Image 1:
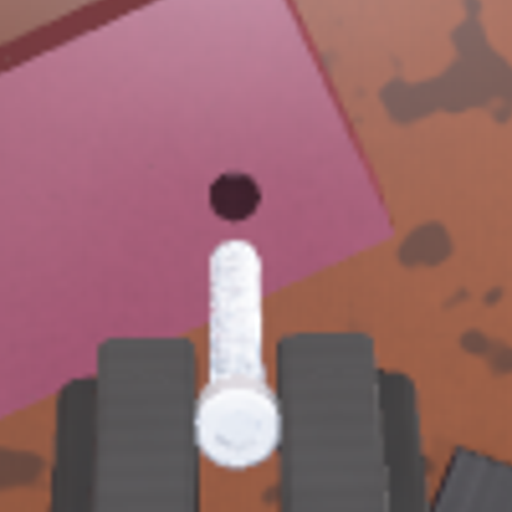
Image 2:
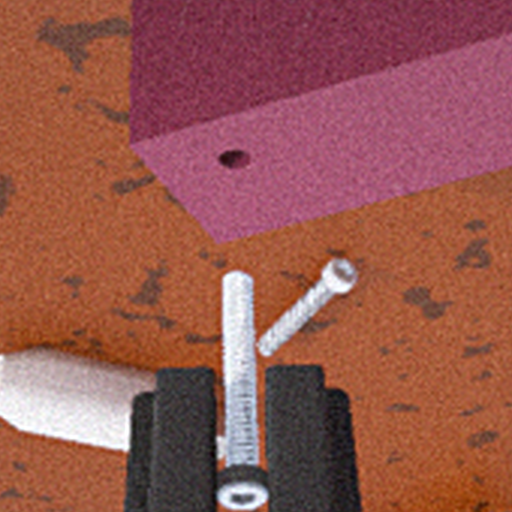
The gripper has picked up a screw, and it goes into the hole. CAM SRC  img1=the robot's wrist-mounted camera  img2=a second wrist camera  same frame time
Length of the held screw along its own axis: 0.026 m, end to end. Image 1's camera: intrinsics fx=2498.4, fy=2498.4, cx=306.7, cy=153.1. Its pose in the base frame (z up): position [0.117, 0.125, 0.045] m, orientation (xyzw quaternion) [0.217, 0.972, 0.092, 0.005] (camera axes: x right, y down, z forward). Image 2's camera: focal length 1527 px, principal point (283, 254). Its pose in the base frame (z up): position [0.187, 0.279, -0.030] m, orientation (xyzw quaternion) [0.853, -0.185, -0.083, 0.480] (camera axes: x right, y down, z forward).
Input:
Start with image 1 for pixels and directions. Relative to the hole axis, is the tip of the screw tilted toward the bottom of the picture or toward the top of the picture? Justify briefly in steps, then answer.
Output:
Tip at (234, 261)
20 mm back along its center line: (237, 389)
If it were straight, that would be at (235, 341)
The difference has a component of 48.6 px toward the bottom of the picture
At about 17.37 px/mm, that's 48.6 / 17.37 = 2.8 mm
Its rear end leans asin(2.8 / 20) = 8° that way, so its tip points toward the top of the picture
Answer: up

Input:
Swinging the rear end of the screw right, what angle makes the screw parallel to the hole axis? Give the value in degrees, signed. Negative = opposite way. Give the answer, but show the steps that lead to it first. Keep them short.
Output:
Tip at (234, 261)
20 mm back along its center line: (237, 389)
If it were straight, that would be at (235, 341)
The difference has a component of 1.6 px right
At about 17.95 px/mm, that's 1.6 / 17.95 = 0.1 mm
Its rear end leans asin(0.1 / 20) = 0° that way
Answer: 0

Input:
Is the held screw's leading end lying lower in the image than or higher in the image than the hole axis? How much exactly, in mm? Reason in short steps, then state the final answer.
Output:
Tip at (234, 261), hole at (234, 196)
Gap along the axis ≈ 15.7 mm
Pushed straight in, it lands at (233, 211)
Its miss has a component of 14.6 px toward the bottom of the picture
Scale that way ≈ 14.08 px/mm
Offset = 14.6 / 14.08 = 1.0 mm
Answer: 1.0 mm lower
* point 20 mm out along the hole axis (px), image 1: (235, 260)
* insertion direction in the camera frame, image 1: [-0.03, -0.18, 0.98]
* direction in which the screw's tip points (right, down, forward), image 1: [-0.04, -0.32, 0.95]
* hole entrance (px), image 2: (234, 159)
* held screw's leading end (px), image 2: (238, 279)
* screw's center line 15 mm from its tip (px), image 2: (240, 402)
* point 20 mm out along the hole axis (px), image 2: (238, 321)
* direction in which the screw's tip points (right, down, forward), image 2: [-0.04, -0.77, 0.64]
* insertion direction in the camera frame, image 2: [-0.04, -0.85, 0.52]
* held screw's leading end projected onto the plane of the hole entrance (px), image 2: (235, 153)

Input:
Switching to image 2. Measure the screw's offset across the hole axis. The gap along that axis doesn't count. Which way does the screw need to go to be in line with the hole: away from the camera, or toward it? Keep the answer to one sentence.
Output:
It needs to go away from the camera.

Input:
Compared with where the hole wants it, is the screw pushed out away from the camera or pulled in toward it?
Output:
Pulled in
